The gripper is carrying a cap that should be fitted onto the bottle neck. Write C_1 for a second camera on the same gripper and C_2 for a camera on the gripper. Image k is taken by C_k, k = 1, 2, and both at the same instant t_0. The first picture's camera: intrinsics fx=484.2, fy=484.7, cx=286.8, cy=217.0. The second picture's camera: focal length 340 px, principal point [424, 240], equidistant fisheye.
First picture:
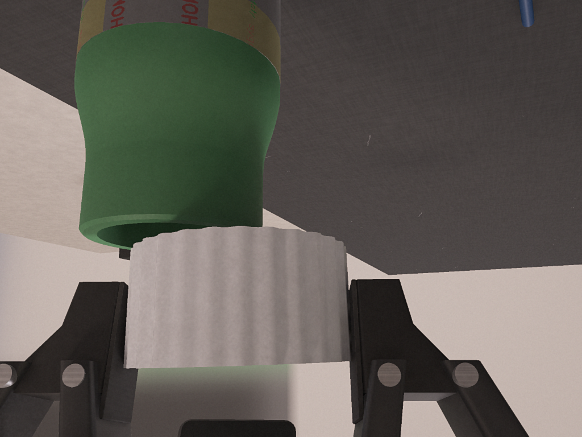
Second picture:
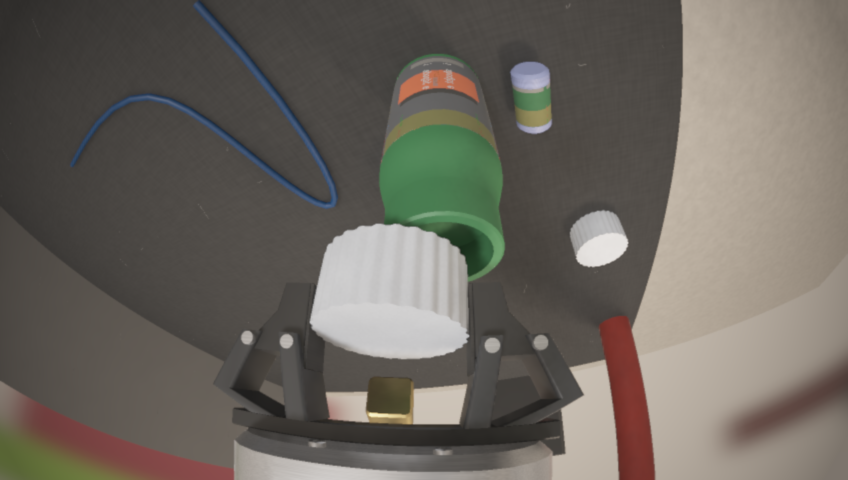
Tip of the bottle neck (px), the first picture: [174, 239]
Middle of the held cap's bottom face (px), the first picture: [240, 253]
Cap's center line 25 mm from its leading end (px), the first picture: [241, 359]
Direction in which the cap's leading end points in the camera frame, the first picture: [-0.03, -0.96, 0.27]
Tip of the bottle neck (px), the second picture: [443, 255]
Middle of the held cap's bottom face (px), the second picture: [395, 268]
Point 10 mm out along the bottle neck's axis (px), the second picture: [443, 279]
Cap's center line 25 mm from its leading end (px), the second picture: [389, 333]
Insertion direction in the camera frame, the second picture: [0.01, -0.79, 0.62]
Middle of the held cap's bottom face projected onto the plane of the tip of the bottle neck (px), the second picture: [395, 259]
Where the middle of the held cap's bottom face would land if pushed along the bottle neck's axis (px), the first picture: [241, 236]

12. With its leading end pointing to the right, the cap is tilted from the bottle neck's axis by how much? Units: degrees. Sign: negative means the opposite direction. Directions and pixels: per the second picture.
+1.4

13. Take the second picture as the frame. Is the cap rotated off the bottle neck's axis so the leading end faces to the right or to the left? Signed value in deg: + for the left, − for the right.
-1.4

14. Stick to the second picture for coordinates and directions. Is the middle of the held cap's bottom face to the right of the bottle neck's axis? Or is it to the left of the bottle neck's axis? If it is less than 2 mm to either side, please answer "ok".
Left

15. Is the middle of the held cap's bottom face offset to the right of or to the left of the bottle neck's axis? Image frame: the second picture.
Left

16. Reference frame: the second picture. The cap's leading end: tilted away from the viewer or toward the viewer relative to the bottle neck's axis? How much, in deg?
Toward, 2.0 degrees

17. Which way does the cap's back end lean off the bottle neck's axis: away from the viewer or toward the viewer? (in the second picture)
Away

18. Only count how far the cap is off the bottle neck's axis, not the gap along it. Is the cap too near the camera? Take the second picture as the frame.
No

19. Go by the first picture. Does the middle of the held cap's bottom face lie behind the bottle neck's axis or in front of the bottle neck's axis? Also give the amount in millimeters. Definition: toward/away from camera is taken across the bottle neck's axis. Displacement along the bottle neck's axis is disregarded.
In front, 5.7 mm
